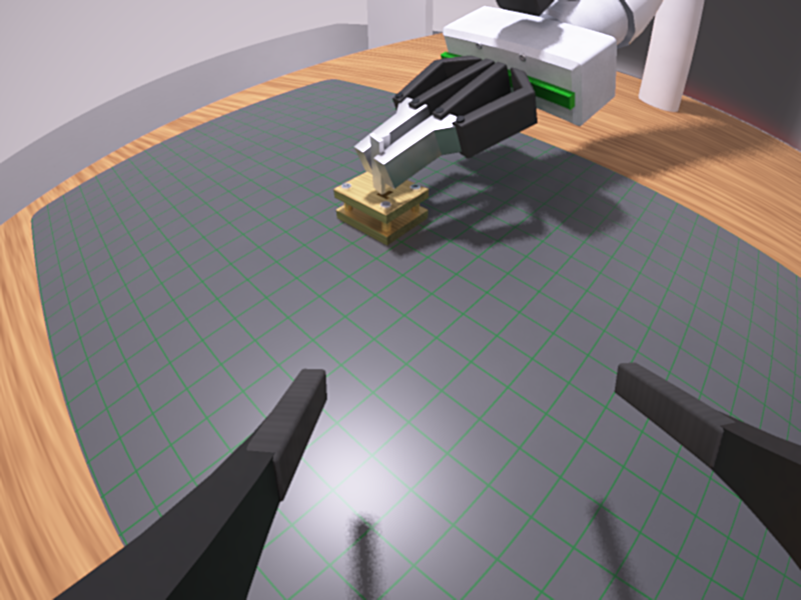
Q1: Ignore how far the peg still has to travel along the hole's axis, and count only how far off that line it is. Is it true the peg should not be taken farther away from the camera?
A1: No

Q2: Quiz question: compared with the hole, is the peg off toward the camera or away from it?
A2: Toward it

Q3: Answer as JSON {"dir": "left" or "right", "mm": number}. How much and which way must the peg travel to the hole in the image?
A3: {"dir": "right", "mm": 1.6}

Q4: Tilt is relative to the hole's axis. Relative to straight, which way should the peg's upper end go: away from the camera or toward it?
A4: Its upper end should go away from the camera.

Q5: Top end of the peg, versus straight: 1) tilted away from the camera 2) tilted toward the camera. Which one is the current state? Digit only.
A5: 2

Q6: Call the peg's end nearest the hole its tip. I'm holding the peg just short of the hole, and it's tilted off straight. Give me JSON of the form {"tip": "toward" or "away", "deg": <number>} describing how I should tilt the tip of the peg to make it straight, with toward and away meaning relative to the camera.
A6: {"tip": "toward", "deg": 9.6}
